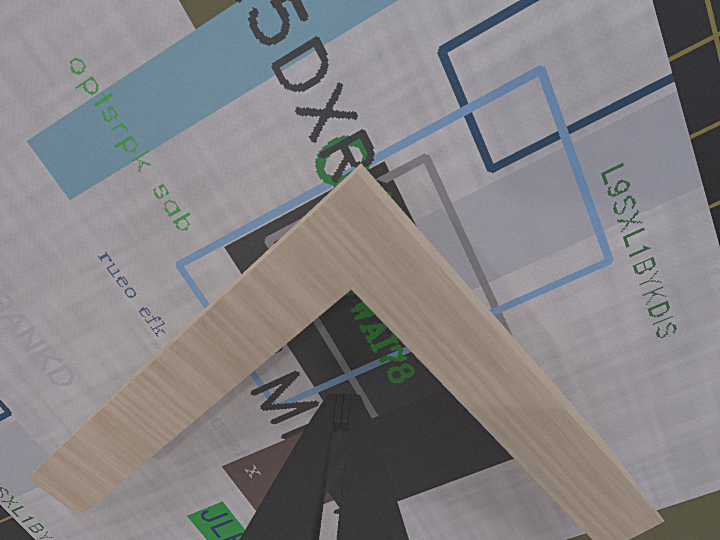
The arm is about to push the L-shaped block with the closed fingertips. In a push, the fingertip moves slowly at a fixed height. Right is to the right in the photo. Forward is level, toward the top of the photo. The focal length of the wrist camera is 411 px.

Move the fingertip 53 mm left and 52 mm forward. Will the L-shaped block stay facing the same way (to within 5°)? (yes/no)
no

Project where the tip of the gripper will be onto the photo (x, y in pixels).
(178, 257)
